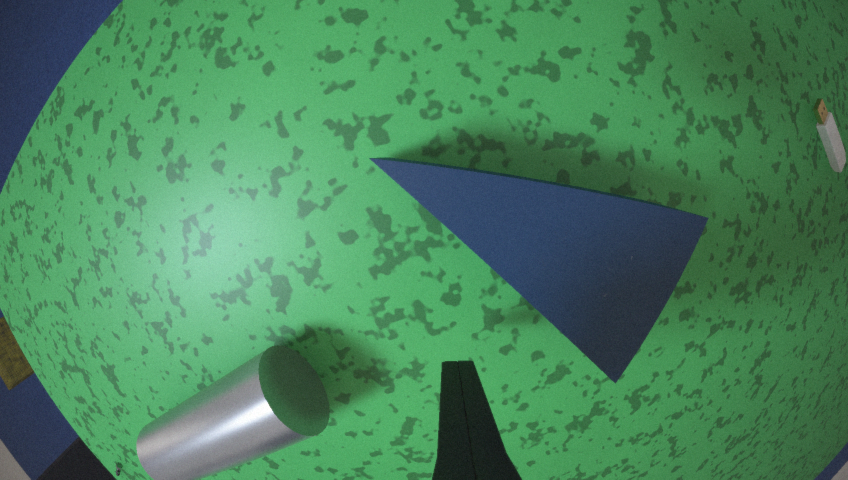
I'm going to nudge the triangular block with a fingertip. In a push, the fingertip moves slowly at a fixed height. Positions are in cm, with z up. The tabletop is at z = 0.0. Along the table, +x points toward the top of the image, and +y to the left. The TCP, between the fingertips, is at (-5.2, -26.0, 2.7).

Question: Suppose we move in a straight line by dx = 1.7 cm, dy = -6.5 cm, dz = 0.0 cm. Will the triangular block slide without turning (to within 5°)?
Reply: No

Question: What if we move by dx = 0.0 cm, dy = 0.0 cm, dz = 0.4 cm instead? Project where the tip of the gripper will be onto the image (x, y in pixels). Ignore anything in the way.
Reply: (458, 371)
